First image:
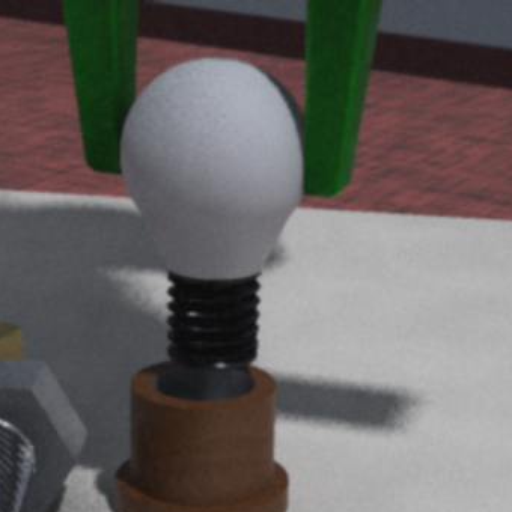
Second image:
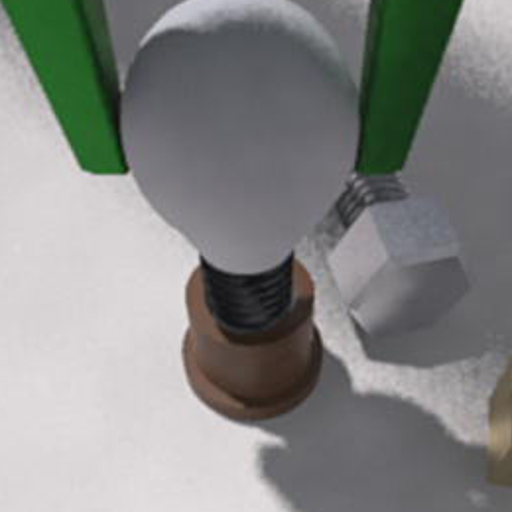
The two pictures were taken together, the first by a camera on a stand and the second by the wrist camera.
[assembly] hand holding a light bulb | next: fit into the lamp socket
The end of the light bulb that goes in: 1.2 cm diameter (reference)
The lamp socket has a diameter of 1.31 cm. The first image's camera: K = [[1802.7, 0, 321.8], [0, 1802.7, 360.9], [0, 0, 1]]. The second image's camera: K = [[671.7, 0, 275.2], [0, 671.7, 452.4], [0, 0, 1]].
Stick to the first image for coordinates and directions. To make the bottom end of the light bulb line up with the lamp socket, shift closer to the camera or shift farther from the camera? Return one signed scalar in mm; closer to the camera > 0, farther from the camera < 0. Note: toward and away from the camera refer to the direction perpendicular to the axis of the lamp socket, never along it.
3.1

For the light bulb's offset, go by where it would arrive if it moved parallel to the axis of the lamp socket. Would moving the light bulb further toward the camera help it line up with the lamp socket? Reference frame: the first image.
Yes

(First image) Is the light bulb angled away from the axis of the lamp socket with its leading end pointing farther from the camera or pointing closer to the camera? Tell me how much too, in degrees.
Closer, 1°

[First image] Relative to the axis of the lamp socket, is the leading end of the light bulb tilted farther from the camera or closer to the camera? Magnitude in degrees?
Closer, 1°

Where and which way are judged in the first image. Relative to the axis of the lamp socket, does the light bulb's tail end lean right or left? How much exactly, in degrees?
0°

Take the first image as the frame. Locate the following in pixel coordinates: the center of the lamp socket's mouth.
[203, 382]

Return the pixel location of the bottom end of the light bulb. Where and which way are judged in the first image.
[212, 356]

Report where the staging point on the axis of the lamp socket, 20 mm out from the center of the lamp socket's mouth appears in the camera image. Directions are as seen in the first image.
[206, 230]

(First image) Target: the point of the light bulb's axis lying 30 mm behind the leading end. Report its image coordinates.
[217, 124]

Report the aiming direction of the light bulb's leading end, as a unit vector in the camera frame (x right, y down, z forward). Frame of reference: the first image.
[-0.04, 0.94, 0.33]

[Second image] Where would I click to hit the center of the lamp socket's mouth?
[250, 292]

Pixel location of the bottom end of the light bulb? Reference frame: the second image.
[248, 299]

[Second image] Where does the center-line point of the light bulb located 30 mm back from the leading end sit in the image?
[239, 95]

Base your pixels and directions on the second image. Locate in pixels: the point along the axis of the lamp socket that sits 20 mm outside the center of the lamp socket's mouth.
[244, 175]

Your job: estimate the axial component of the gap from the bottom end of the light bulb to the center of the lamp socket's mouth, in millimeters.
2.4 mm

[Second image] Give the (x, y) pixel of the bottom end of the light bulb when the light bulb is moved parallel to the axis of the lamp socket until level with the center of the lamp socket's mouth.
[249, 311]

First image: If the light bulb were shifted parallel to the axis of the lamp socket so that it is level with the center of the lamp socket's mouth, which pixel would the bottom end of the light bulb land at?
[212, 374]
